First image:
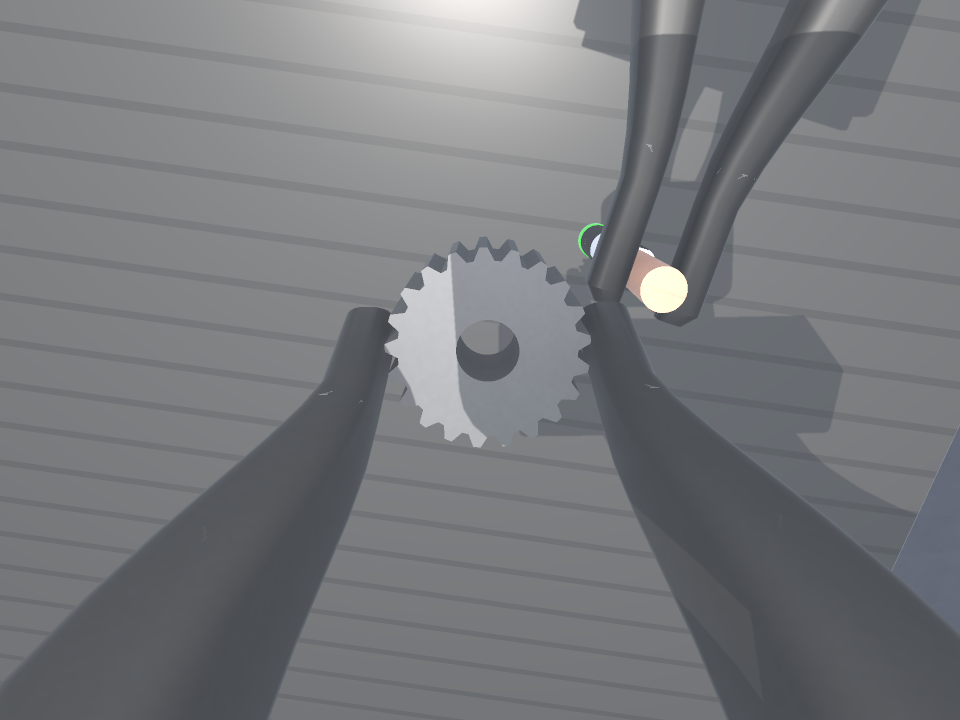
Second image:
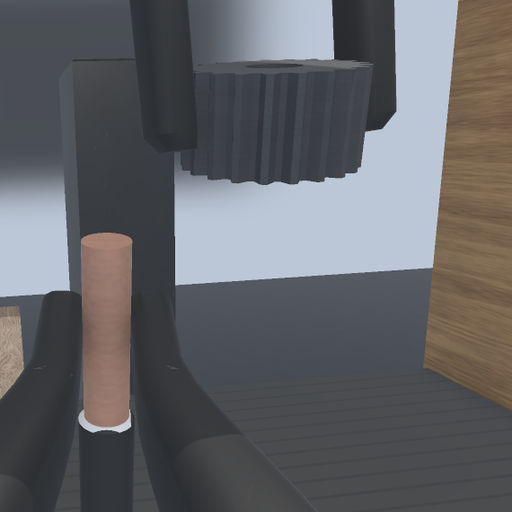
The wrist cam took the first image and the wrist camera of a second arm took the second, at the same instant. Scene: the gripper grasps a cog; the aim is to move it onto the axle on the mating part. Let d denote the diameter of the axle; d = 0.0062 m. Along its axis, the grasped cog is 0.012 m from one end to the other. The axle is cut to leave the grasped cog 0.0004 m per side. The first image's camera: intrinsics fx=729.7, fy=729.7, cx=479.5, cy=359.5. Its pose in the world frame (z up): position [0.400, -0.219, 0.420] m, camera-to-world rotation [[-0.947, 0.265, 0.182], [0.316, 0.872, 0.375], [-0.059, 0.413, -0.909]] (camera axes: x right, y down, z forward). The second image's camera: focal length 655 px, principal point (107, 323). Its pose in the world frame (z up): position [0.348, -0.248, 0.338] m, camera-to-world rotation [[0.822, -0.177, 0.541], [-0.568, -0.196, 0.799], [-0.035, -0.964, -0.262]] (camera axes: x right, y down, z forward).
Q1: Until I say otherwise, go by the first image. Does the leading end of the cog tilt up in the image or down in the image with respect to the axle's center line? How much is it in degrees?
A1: Up, 1°

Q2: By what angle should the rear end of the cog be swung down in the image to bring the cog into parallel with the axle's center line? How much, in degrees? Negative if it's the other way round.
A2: -1

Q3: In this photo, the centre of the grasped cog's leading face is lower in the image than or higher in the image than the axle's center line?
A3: Lower

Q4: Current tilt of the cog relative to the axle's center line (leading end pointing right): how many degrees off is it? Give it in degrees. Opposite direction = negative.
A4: -2

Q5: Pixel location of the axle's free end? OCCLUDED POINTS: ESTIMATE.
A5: (663, 289)

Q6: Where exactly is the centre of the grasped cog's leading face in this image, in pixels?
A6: (487, 327)

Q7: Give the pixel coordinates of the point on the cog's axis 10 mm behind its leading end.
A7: (487, 346)

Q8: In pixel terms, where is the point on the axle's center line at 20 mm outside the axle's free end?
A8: (702, 317)

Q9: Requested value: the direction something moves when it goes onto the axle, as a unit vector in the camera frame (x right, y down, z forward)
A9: [0.04, -0.24, 0.97]

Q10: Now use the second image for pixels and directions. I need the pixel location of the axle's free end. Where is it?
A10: (106, 240)

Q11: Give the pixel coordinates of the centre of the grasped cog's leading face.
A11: (268, 164)

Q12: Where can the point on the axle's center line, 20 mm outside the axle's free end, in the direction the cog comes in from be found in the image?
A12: (106, 62)

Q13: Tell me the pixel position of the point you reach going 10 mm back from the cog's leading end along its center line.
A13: (273, 82)

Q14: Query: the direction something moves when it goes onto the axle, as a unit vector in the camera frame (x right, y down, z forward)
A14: [0.00, 0.90, 0.43]

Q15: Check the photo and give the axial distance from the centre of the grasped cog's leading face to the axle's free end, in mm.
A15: 6.9 mm

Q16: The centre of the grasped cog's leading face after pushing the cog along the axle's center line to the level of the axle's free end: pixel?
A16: (262, 215)

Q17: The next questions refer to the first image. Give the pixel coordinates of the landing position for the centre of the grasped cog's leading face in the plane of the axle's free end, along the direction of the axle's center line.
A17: (488, 317)
